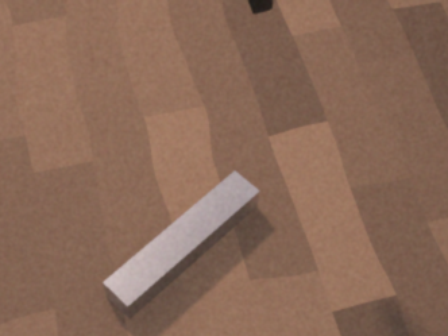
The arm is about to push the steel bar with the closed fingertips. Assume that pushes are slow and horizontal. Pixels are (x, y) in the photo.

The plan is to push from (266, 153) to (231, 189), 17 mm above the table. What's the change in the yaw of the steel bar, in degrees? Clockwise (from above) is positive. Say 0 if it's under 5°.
0
